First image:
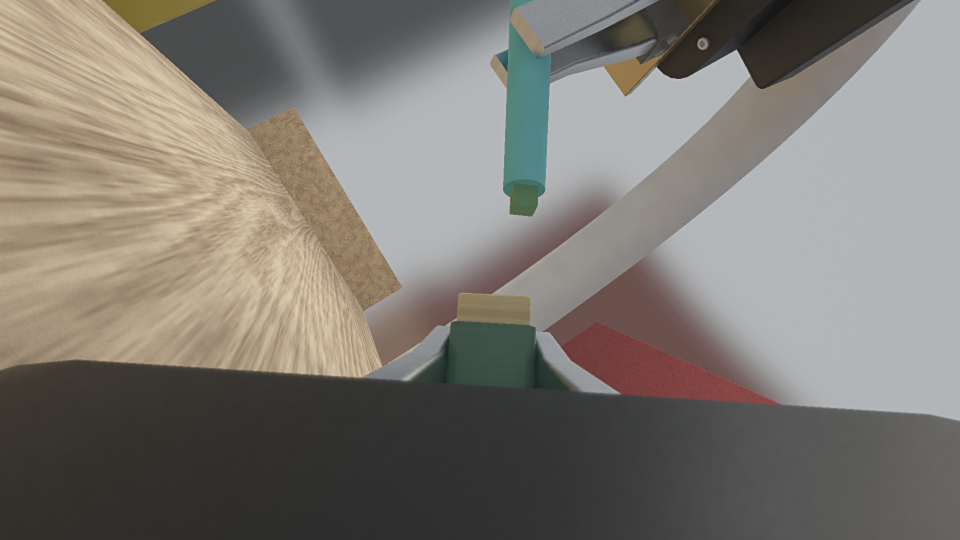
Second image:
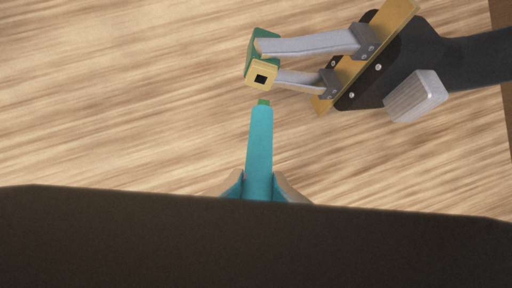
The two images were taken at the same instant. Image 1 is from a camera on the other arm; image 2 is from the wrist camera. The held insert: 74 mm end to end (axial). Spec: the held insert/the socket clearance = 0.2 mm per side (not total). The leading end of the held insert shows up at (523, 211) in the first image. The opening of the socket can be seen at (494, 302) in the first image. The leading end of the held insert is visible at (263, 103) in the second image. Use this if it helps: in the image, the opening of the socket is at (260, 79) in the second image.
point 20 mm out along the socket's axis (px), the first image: (498, 233)
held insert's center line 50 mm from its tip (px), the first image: (529, 64)
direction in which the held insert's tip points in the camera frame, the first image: [-0.06, 0.96, -0.29]
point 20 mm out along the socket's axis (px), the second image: (259, 101)
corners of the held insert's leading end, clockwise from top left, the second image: (258, 98), (269, 100), (267, 107), (256, 105)
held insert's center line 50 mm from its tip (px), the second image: (257, 177)
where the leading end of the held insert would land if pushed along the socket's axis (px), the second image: (265, 72)
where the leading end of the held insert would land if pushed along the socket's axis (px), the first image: (519, 303)

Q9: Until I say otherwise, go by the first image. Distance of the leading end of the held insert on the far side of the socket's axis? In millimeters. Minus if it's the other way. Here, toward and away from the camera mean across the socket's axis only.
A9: -0.6

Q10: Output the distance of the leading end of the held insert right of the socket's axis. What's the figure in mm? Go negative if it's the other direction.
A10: 6.7

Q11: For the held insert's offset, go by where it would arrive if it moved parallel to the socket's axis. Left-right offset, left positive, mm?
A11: -6.7 mm

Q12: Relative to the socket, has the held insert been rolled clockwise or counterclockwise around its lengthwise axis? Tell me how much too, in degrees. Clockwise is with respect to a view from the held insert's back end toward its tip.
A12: counterclockwise, 7°

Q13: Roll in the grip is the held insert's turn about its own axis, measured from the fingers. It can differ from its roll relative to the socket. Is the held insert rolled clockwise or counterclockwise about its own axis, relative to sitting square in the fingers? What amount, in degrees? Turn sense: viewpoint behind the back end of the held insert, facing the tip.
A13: clockwise, 10°

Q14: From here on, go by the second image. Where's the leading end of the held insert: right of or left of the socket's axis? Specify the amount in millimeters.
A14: right, 2.6 mm

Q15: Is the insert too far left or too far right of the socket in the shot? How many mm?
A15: Right, 2.6 mm
